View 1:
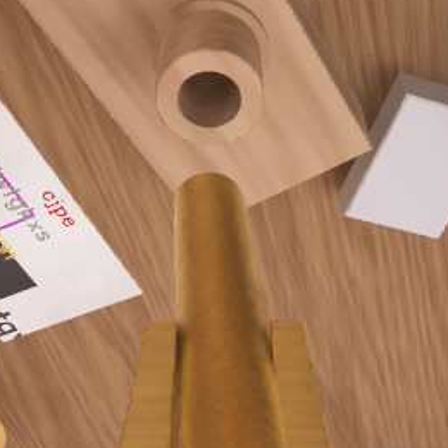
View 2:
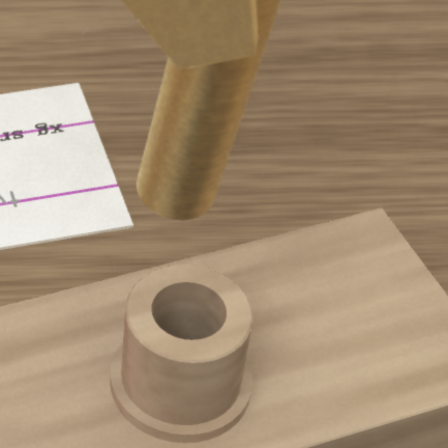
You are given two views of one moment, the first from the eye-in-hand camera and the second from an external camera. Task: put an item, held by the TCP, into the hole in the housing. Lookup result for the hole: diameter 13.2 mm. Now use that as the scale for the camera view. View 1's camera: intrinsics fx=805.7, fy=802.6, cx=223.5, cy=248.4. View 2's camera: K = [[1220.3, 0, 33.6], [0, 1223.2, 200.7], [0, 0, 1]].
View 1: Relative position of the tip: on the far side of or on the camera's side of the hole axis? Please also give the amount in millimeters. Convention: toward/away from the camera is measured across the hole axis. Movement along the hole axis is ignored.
far side, 4.4 mm

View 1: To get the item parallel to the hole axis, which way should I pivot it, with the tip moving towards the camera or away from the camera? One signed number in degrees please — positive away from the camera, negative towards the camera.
-8

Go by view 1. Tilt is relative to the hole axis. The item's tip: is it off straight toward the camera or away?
Away, by 8°.

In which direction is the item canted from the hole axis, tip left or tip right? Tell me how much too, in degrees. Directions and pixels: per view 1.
left, 4 deg

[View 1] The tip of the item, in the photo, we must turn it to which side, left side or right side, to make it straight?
right
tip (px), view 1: (208, 203)
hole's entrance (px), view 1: (209, 100)
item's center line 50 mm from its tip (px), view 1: (228, 396)
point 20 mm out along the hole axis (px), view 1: (207, 155)
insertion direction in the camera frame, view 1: [0.00, -0.65, 0.76]
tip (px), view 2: (175, 189)
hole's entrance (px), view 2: (189, 310)
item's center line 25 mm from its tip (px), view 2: (208, 77)
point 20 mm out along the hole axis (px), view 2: (198, 231)
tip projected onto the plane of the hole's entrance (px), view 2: (164, 307)
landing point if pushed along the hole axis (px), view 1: (210, 118)
